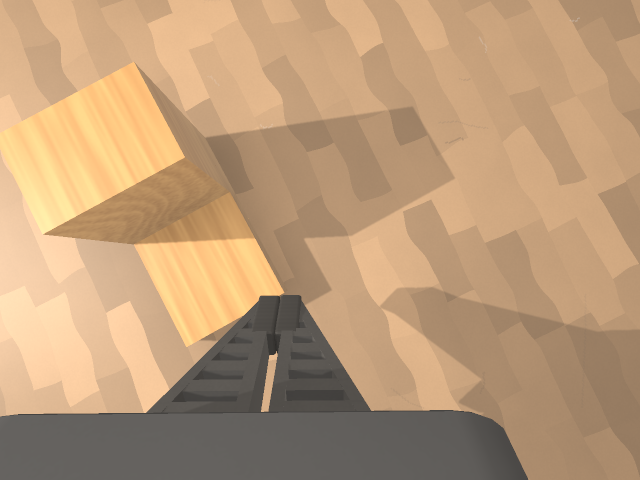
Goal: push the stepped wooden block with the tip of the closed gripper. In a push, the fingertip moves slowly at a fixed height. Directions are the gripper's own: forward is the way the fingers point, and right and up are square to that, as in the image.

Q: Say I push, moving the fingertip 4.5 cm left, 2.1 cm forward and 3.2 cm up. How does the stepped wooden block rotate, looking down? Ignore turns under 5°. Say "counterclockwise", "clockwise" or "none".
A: none
